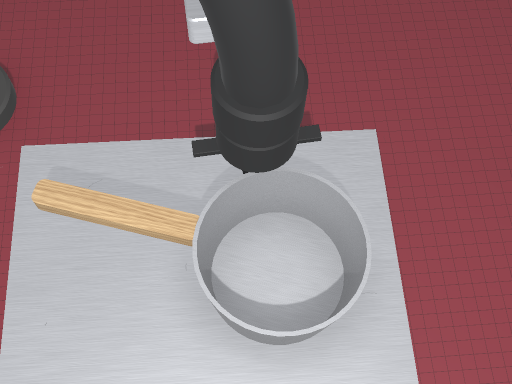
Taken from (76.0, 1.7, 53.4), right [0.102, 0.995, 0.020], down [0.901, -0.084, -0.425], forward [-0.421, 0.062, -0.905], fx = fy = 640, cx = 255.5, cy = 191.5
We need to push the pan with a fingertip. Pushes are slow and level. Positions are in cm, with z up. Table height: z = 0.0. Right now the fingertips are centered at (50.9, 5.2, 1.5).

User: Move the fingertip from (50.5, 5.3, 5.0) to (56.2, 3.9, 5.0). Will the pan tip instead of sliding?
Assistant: No.
